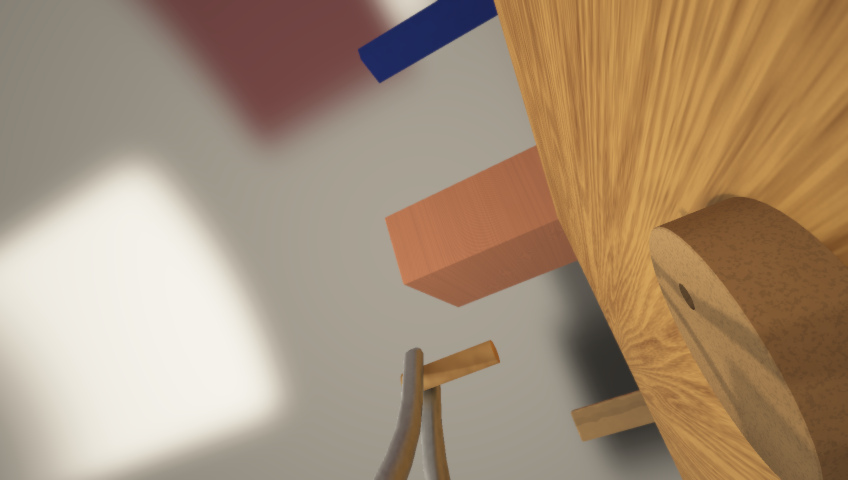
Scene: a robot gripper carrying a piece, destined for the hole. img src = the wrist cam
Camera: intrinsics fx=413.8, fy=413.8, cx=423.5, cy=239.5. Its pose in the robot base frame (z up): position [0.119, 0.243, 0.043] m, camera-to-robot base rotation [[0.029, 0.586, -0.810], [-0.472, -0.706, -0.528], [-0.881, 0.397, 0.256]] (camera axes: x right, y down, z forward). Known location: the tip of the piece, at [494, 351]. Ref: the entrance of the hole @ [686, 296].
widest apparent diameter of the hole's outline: 30 px
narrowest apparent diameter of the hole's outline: 7 px
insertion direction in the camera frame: [0.88, -0.40, -0.26]
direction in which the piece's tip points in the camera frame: [0.89, -0.41, -0.22]
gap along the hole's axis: 50.8 mm
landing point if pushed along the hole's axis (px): [678, 286]

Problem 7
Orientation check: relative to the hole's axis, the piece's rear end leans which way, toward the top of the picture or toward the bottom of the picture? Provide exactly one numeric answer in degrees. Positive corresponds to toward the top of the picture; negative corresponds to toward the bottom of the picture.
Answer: -1

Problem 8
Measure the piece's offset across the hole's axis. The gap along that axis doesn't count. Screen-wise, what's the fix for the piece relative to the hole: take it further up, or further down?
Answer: Take it further down on the screen.

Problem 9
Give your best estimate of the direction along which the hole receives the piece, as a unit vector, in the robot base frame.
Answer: [0.00, 0.00, -1.00]

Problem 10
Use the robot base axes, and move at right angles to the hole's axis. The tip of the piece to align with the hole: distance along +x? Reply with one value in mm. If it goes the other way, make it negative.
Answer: 3.7

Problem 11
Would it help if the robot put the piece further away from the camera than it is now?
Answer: No

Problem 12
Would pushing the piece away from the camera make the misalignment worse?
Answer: Yes

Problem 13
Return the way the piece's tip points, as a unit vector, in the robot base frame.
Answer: [-0.03, -0.01, -1.00]

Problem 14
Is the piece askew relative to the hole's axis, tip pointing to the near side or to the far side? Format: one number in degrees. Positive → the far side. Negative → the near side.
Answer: 2
